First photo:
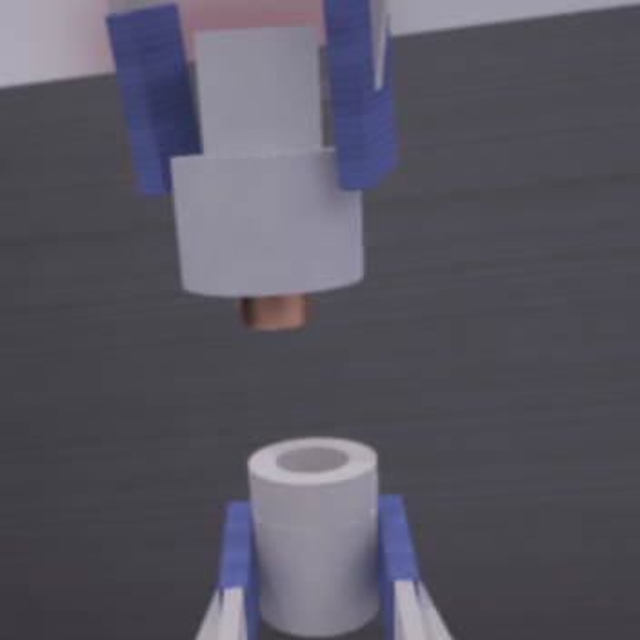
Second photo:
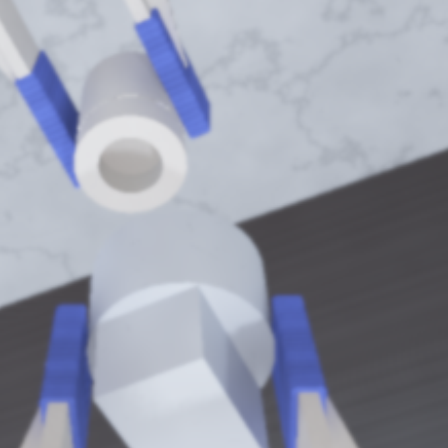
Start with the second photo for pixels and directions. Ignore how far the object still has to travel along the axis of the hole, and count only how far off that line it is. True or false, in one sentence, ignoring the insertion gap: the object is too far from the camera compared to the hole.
True, it is too far from the camera.
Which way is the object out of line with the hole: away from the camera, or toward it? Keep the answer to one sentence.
It is out of line away from the camera.
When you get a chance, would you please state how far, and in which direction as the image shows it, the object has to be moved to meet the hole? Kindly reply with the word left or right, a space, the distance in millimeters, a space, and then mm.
left 10 mm
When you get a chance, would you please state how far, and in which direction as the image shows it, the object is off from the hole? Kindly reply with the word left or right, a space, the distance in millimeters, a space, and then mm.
right 10 mm
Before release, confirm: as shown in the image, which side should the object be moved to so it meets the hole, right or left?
Left
